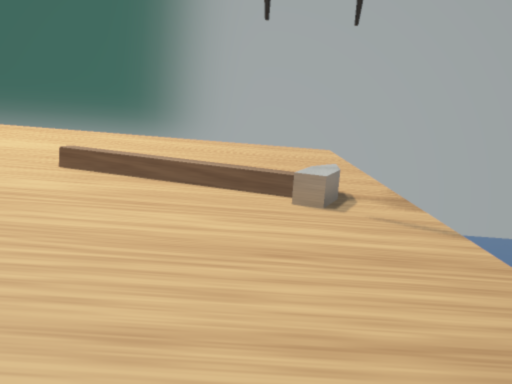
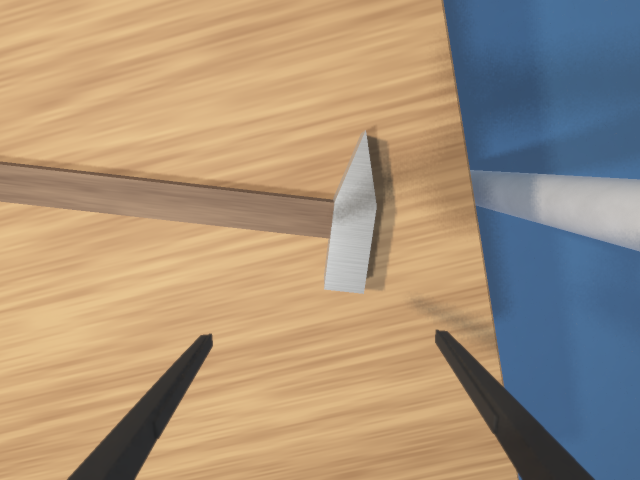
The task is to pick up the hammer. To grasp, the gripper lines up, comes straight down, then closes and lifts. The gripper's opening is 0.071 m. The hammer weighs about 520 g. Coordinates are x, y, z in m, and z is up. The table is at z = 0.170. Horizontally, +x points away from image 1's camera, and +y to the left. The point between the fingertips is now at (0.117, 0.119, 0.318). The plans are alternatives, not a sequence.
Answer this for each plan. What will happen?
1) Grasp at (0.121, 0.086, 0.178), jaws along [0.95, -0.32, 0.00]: A finger hits the hammer on the way in.
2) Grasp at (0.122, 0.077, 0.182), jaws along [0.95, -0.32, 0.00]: The fingers miss it, and close on air.
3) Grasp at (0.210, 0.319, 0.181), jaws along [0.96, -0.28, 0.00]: It swings in the fingers, since they grip too far from its center of mass.
